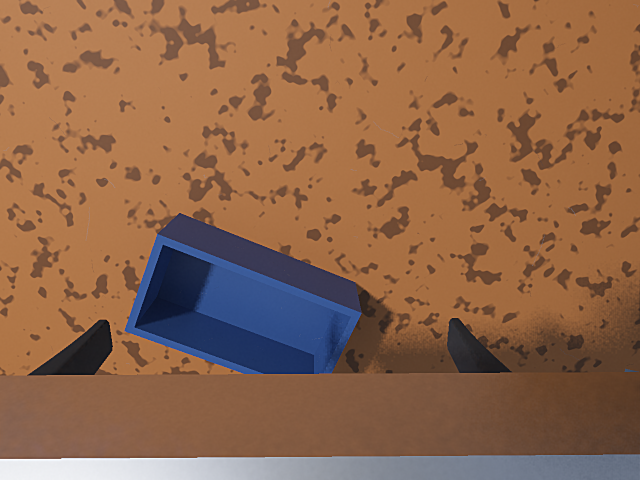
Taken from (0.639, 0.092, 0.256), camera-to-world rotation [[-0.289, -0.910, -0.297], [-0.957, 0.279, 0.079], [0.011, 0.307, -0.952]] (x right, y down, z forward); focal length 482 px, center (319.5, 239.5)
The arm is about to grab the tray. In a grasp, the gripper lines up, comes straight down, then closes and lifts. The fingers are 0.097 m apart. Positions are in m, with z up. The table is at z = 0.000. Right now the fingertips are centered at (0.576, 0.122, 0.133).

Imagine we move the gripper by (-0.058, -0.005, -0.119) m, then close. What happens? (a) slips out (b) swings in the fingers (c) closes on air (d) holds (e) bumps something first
d

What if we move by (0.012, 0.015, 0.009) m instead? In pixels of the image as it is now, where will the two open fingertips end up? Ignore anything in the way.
(23, 328) and (390, 326)

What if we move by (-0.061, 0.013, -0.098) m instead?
(211, 348) and (397, 347)

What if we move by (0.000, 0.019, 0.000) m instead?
(51, 351) and (384, 350)

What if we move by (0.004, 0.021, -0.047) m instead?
(105, 279) and (360, 278)

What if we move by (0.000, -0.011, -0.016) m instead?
(164, 300) and (468, 299)

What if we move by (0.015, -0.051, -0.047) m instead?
(275, 198) and (541, 198)

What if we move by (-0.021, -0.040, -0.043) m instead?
(277, 296) and (532, 295)

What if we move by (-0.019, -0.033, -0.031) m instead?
(253, 312) and (525, 311)
